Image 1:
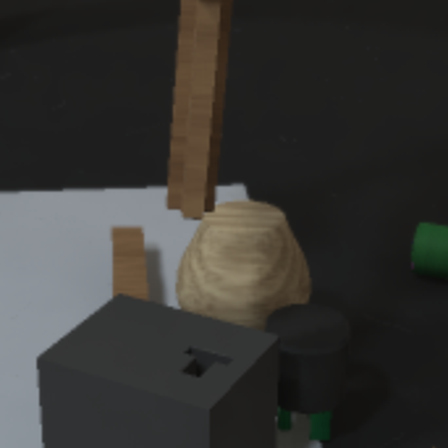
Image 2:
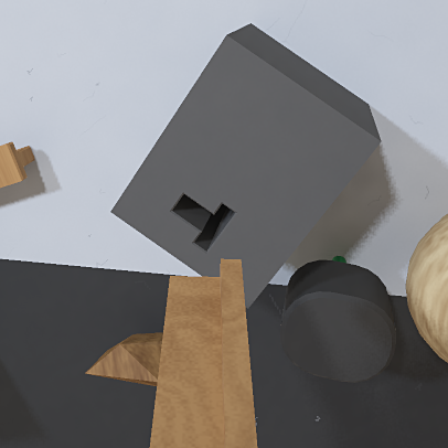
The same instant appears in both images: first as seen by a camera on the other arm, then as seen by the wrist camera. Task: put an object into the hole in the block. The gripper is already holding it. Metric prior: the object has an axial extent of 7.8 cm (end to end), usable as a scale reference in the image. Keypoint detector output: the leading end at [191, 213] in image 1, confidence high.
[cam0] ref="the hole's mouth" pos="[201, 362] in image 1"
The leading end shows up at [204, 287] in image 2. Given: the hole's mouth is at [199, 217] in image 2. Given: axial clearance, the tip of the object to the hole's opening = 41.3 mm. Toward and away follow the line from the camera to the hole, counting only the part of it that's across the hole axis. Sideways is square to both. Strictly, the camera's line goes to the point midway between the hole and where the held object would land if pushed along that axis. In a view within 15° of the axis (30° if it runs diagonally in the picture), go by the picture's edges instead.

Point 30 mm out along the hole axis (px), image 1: [201, 266]
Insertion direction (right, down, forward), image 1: [0.00, 0.90, 0.44]
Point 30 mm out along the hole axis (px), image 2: [171, 267]
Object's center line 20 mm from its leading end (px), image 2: [203, 356]
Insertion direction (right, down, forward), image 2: [0.20, -0.25, 0.95]
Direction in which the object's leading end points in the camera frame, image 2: [0.03, -0.34, 0.94]
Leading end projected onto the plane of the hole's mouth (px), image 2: [235, 213]
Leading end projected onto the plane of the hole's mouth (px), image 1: [191, 345]
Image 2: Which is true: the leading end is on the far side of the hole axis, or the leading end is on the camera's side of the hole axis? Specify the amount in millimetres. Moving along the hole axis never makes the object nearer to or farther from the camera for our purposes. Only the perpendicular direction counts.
5.5 mm to the camera's side
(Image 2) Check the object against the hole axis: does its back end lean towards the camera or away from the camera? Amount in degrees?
1 deg away
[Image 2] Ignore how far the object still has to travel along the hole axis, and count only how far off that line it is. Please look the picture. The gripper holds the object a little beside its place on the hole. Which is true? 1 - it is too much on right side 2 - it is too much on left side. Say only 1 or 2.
1
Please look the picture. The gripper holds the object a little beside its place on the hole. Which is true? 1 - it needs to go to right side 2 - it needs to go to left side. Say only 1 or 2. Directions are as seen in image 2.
2
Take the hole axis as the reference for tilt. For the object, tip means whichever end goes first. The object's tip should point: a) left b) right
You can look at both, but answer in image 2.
b
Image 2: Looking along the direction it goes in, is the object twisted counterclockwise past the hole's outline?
Yes.
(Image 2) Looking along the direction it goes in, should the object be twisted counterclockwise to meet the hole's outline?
No.
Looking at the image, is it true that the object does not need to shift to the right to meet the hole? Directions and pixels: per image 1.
No
